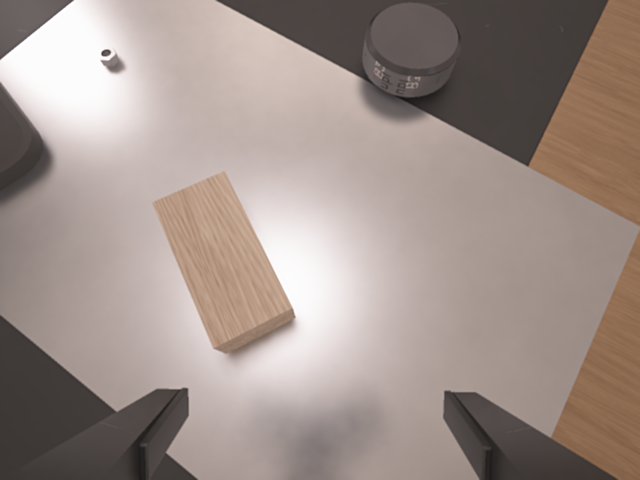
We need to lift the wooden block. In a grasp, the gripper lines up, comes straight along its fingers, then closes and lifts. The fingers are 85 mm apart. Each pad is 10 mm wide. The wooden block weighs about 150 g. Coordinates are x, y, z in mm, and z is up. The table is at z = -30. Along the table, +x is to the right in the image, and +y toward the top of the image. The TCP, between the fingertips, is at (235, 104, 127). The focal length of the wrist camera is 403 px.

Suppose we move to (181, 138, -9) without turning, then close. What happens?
It slips out as the fingers close.

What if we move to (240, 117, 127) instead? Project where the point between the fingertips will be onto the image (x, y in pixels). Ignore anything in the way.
(329, 362)

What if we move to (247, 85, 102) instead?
(347, 452)
